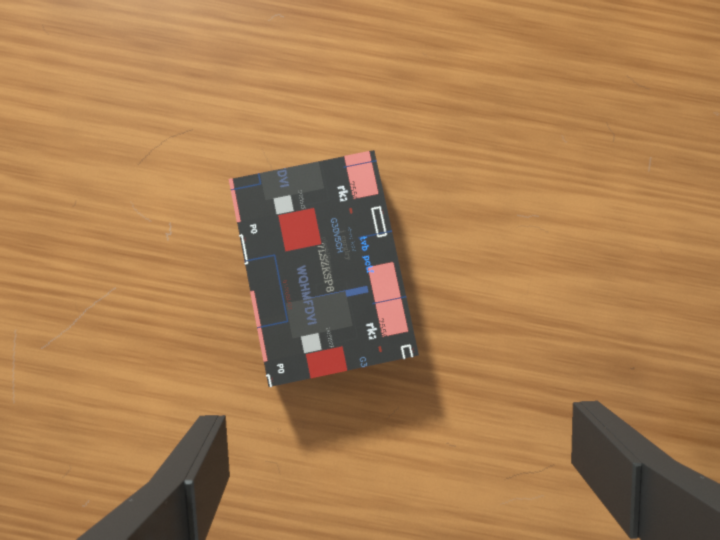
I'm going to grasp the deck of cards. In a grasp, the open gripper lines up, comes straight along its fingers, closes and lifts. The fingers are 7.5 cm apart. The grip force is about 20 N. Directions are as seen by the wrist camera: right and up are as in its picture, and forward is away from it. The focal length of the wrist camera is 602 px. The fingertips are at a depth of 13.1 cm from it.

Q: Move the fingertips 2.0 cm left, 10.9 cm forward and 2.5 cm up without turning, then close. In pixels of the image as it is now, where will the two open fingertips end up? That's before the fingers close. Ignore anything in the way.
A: (237, 303) and (424, 296)

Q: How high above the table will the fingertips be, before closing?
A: 1.0 cm

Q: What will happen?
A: It's held firmly, and lifts cleanly.

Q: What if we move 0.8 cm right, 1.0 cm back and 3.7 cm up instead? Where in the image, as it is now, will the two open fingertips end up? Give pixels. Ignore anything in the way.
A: (255, 274) and (627, 262)

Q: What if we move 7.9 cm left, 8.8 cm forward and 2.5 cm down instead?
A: (64, 442) and (270, 435)

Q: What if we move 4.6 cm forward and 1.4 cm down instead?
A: (262, 446) and (515, 437)

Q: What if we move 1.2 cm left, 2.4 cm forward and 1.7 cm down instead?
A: (203, 482) and (493, 471)

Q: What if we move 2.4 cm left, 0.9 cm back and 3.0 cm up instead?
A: (100, 311) and (469, 298)

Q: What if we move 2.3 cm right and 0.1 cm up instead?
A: (334, 439) and (676, 426)
